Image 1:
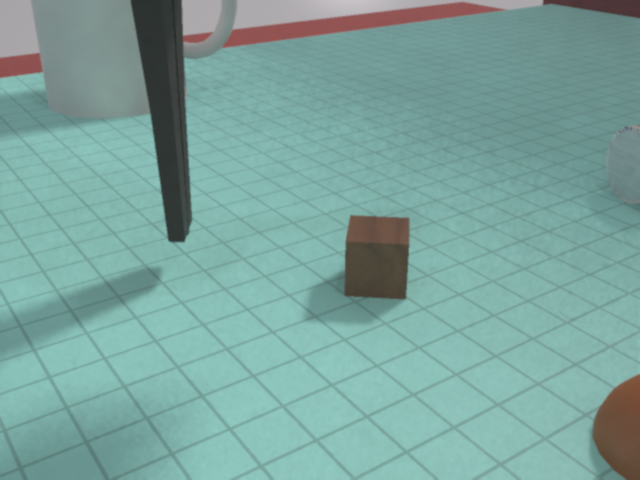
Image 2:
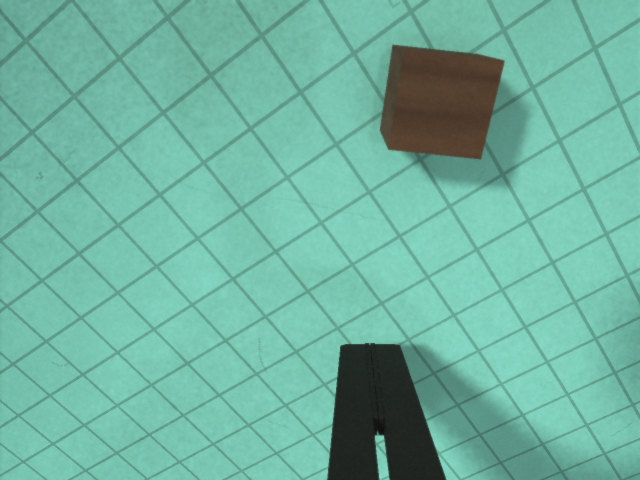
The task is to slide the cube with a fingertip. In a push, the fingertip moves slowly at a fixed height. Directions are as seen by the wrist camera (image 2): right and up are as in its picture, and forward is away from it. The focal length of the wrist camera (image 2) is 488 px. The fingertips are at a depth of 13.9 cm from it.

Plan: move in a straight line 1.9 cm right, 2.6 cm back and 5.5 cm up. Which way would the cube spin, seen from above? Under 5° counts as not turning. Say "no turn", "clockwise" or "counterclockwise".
counterclockwise
